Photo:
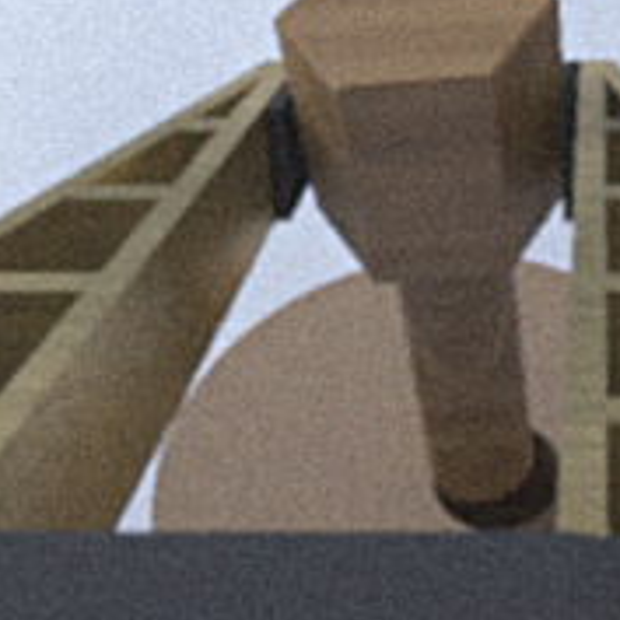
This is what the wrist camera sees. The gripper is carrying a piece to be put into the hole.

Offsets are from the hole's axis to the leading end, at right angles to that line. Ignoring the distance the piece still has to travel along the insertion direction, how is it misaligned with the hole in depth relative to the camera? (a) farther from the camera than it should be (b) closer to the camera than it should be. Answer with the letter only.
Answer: a
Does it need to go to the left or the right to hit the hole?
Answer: right
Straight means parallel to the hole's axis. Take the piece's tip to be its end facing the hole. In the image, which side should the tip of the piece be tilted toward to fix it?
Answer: Left
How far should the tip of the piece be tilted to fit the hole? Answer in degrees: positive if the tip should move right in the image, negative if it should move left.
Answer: -2°
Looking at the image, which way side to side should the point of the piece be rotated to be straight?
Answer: Left
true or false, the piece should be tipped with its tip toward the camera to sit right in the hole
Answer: true
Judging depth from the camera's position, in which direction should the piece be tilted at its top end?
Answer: Away from the camera's position
